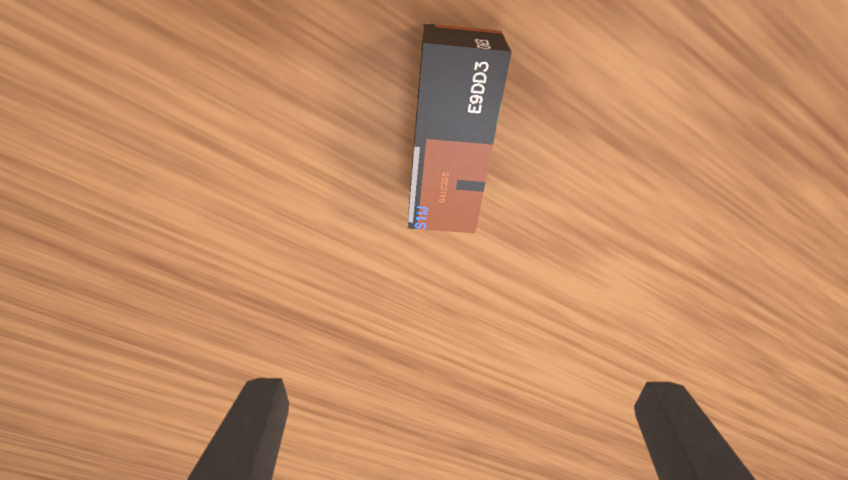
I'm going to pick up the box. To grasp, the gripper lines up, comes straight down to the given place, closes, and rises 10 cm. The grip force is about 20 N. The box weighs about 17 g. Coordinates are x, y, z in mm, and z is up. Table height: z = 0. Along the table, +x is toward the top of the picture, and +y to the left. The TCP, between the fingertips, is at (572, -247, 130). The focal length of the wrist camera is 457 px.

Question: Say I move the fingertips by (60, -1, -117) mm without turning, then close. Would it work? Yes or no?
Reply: No

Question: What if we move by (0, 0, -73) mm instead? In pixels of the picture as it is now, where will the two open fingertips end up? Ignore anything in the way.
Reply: (335, 211) and (564, 213)

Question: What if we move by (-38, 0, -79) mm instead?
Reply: (348, 277) and (543, 279)
